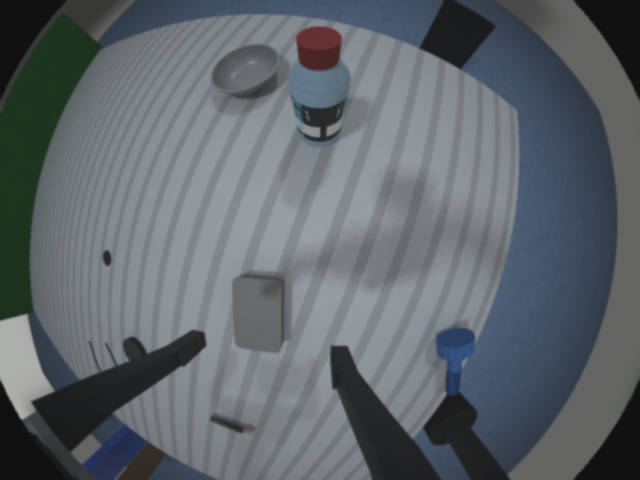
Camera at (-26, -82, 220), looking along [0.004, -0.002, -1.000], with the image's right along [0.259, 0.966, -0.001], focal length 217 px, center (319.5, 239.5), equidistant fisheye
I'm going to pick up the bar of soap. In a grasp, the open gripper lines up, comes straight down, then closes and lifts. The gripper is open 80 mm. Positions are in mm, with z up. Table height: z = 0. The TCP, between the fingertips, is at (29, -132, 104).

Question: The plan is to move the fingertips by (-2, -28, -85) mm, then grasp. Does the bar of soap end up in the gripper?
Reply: Yes

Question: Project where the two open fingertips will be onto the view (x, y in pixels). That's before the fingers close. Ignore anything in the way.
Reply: (222, 306) and (297, 313)

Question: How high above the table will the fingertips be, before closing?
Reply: 18 mm
